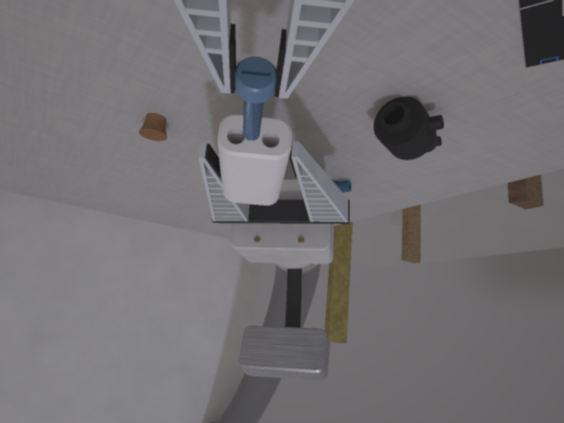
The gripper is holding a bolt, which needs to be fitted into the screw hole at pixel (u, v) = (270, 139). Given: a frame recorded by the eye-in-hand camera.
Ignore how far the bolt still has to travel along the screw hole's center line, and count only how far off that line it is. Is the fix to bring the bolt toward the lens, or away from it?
Away from the lens, 8.0 mm.
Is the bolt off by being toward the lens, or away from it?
Toward the lens, 8.0 mm.
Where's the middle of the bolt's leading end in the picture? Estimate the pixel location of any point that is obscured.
(251, 133)
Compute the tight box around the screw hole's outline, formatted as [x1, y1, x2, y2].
[261, 131, 279, 147]
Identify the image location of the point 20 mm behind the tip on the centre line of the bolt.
(253, 110)
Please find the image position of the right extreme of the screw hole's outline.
(279, 140)
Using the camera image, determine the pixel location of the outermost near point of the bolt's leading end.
(250, 141)
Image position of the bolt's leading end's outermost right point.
(259, 134)
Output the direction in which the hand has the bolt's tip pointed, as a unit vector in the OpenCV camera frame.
[-0.13, 0.31, 0.94]
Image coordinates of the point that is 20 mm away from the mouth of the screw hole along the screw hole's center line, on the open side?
(273, 119)
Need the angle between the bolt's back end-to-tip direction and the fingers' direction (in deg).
1
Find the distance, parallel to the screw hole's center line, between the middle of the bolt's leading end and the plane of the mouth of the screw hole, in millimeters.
18.7 mm
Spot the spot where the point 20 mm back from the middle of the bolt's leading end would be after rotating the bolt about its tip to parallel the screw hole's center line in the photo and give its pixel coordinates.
(252, 110)
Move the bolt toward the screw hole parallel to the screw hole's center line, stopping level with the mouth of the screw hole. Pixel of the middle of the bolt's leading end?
(250, 151)
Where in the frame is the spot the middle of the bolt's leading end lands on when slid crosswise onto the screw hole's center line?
(273, 121)
